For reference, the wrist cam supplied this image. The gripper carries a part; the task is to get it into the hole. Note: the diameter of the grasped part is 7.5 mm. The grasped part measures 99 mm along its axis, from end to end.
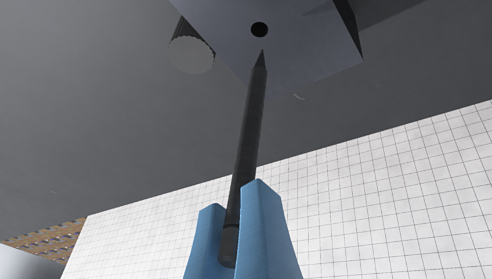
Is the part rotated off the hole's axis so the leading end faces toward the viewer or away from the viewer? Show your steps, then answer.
Leading end at (262, 49)
50 mm back along its center line: (250, 129)
If it were straight, that would be at (252, 133)
The difference has a component of 3.8 px toward the viewer
At about 1.73 px/mm, that's 3.8 / 1.73 = 2.2 mm
Its rear end leans asin(2.2 / 50) = 3° that way, so its leading end points away from the viewer
Final answer: Away
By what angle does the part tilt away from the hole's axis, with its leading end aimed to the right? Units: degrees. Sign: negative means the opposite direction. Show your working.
Leading end at (262, 49)
50 mm back along its center line: (250, 129)
If it were straight, that would be at (252, 133)
The difference has a component of 2.6 px to the left
At about 2.74 px/mm, that's 2.6 / 2.74 = 0.9 mm
Its rear end leans asin(0.9 / 50) = 1° that way, so its leading end points to the right
Final answer: +1
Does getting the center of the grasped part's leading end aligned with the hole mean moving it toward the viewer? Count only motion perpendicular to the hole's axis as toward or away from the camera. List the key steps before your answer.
Leading end at (262, 49), hole at (259, 29)
Gap along the axis ≈ 18.9 mm
Pushed straight in, it lands at (265, 26)
Its miss has a component of 4.1 px toward the viewer
Scale that way ≈ 1.77 px/mm
Offset = 4.1 / 1.77 = 2.3 mm
Final answer: No
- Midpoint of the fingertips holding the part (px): (239, 202)
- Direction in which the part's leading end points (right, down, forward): [0.12, -0.75, 0.65]
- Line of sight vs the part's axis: 34°
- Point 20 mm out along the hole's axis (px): (256, 54)
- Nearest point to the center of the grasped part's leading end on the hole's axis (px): (256, 53)
